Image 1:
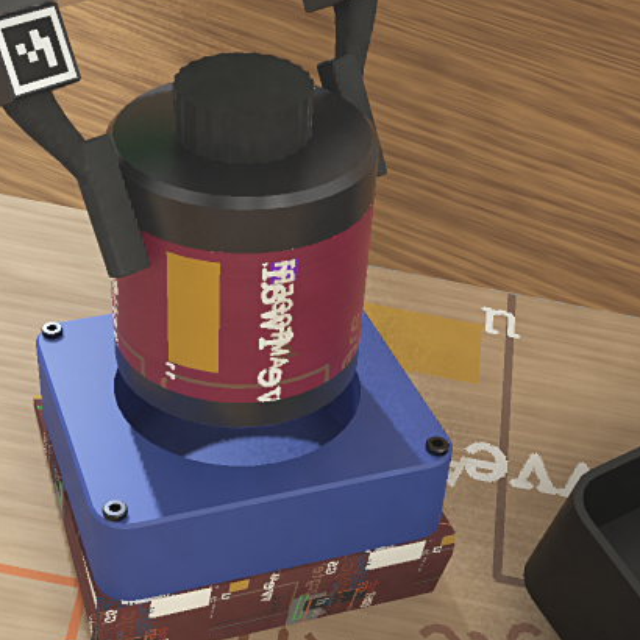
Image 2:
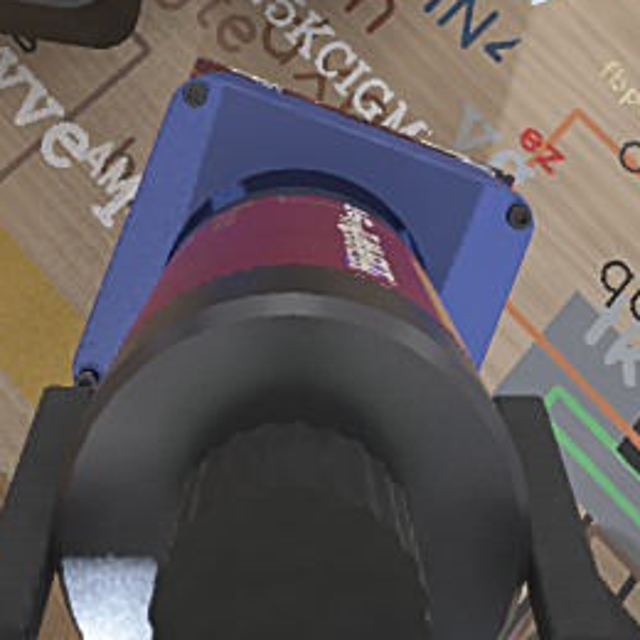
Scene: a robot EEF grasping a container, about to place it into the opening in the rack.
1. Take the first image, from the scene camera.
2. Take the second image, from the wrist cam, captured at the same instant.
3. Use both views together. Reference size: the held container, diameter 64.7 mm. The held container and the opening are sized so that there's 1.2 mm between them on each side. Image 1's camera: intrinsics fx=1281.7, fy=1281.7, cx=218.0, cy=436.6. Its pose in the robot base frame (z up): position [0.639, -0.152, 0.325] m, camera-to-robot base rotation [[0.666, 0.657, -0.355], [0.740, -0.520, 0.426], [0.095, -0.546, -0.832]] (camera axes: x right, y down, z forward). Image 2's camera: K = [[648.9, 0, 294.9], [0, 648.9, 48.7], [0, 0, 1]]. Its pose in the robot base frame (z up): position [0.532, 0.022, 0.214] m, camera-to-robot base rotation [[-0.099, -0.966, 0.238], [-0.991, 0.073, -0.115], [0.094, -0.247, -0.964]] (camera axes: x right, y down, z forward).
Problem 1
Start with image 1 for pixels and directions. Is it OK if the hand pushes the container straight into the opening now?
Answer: Yes. It's lined up and straight, so guide it straight in.
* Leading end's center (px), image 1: [236, 354]
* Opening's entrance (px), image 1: [237, 383]
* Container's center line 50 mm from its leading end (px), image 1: [240, 189]
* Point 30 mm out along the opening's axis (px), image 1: [239, 291]
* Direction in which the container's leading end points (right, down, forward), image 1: [-0.01, 0.76, 0.65]
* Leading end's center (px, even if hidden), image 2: [294, 322]
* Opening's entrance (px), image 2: [294, 303]
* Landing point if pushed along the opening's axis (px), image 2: [294, 305]
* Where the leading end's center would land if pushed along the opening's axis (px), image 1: [235, 381]
